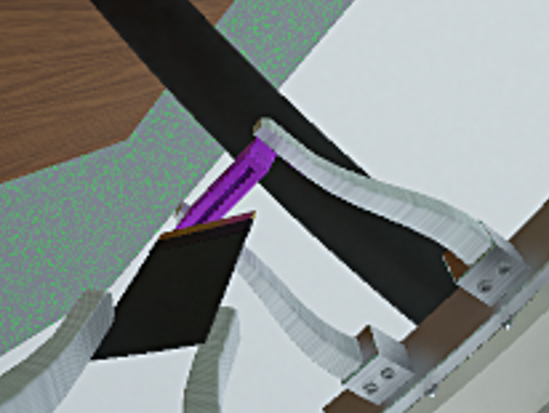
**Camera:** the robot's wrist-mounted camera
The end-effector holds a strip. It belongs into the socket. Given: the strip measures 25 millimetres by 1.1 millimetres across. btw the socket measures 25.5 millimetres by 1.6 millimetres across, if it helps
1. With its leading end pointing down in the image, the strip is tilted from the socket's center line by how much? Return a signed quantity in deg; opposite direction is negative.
-5.7
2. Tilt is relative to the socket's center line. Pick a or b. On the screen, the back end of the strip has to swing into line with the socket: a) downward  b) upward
b
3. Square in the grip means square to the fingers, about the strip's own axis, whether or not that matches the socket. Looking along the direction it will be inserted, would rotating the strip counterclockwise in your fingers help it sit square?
No
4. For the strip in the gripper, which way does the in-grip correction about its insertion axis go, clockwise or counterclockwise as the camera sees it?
clockwise
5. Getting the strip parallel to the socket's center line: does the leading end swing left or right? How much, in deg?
Left, 1.1 deg
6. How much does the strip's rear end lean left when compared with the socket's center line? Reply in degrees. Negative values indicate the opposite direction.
1.1
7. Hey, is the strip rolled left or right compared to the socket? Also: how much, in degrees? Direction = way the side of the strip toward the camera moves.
Right, 28.4 deg
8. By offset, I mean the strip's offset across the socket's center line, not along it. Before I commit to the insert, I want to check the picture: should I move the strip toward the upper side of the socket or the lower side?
Move it toward the upper side in the picture.
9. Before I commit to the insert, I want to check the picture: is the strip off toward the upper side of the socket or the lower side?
It's off toward the lower side in the picture.
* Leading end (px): [207, 224]
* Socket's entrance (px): [218, 202]
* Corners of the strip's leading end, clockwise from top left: [161, 233], [254, 210], [256, 214], [162, 236]
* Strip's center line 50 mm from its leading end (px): [143, 347]
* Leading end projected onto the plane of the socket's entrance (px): [215, 212]
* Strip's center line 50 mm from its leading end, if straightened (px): [144, 324]
